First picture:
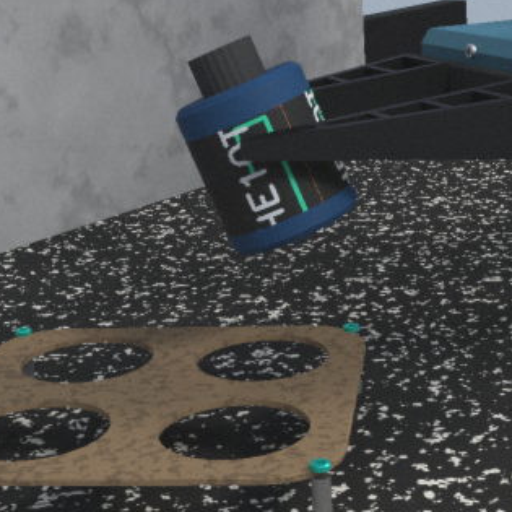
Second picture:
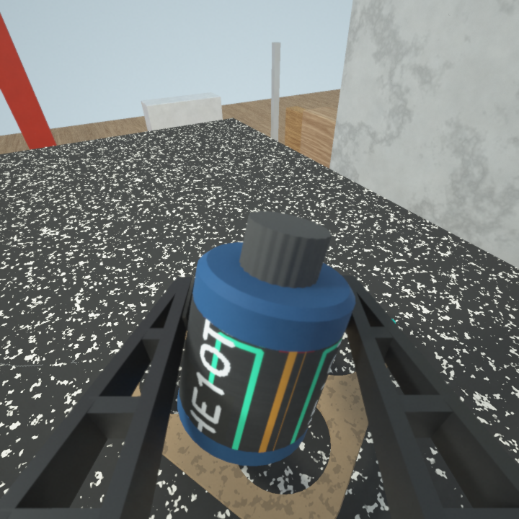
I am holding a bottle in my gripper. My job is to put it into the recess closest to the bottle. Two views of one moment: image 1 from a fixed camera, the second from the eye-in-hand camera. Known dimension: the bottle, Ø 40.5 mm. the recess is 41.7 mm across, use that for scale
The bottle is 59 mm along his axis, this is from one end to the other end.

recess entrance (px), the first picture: (262, 356)
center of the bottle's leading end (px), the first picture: (298, 228)
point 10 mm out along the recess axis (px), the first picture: (260, 326)
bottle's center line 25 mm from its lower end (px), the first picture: (264, 153)
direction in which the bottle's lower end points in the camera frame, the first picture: [0.40, 0.91, 0.10]
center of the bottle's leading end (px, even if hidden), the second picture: (243, 405)
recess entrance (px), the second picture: (281, 434)
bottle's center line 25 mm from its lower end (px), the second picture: (260, 339)
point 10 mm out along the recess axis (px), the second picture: (281, 423)
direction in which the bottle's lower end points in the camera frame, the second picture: [-0.21, 0.91, 0.37]
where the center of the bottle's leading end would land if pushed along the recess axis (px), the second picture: (248, 456)
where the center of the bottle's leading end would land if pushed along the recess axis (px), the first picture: (304, 364)
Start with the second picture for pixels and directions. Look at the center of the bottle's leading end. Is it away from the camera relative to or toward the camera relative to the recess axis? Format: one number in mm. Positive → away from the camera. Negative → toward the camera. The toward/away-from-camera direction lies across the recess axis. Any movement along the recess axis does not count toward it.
-8.4
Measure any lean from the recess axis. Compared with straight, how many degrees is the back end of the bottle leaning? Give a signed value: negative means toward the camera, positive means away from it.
+17°
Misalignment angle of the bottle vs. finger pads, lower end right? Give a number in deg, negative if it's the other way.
-13
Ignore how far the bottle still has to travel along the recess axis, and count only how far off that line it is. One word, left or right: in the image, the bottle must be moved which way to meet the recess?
right
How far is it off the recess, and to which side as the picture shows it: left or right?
13.5 mm to the left
